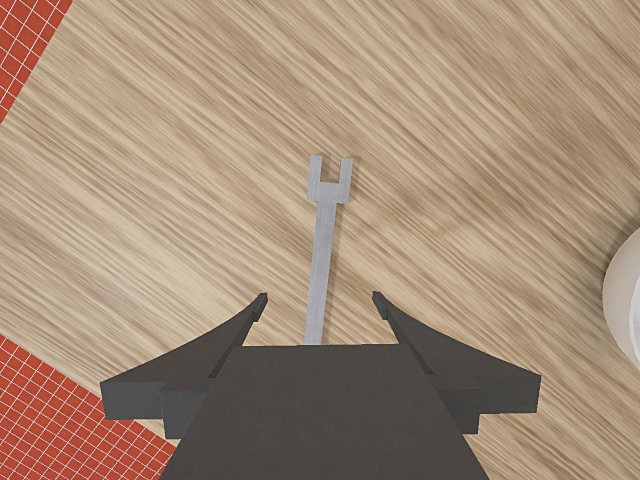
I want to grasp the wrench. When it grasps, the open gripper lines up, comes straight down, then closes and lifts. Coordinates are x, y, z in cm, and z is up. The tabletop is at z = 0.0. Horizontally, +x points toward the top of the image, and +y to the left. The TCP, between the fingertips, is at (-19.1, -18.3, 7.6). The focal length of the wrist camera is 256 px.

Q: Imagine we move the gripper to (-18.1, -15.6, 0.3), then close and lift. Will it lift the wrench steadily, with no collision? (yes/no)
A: no

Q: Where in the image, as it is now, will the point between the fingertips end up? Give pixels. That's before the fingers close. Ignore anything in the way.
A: (289, 255)

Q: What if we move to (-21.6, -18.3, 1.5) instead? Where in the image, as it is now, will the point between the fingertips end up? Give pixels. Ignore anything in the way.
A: (319, 297)

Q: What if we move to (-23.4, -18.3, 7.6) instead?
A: (320, 359)
